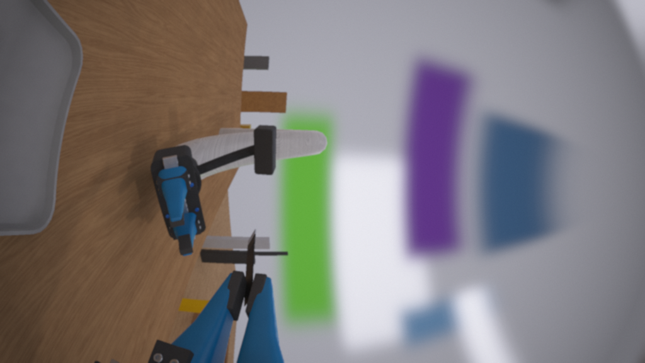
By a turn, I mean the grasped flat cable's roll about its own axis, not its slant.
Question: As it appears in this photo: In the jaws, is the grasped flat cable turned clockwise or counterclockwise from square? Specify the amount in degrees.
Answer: Clockwise, 30°
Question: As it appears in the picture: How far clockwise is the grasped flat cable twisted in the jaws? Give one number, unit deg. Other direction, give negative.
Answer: +30
